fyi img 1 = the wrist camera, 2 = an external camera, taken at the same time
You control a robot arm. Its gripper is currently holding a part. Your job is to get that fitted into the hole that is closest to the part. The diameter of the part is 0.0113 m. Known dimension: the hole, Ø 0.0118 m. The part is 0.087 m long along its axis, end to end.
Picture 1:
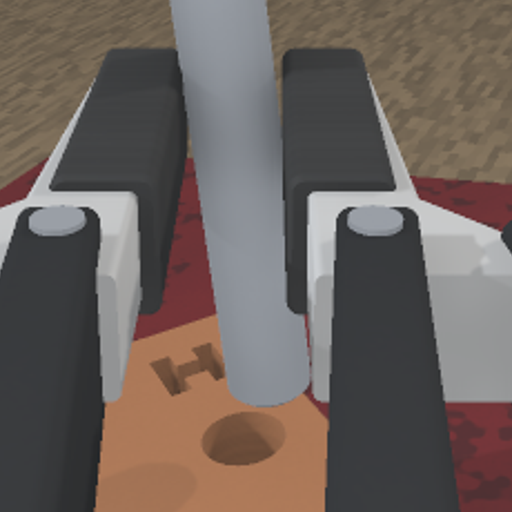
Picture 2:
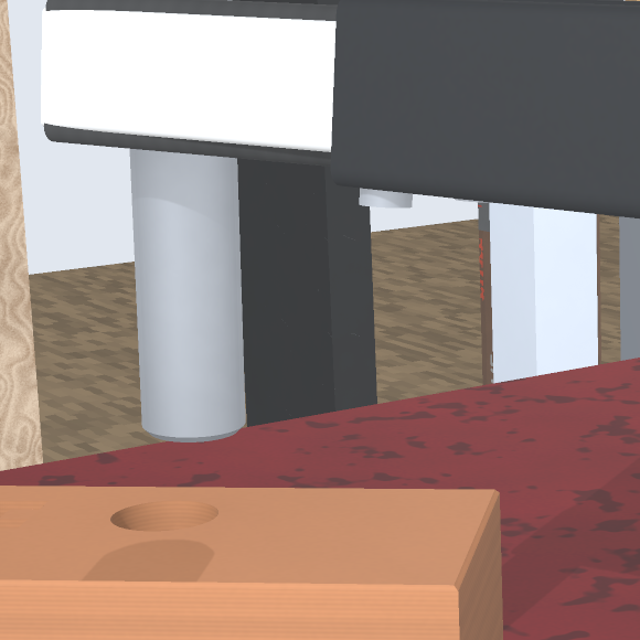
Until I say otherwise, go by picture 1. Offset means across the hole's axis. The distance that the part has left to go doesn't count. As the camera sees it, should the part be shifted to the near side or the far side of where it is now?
the far side
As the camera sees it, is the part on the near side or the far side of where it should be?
the near side
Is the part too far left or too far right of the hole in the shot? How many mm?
Right, 4 mm
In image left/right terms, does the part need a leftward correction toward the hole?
Yes
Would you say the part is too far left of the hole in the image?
No
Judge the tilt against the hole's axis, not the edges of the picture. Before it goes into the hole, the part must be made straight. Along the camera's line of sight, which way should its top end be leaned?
Away from the camera
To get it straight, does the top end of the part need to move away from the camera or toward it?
Away
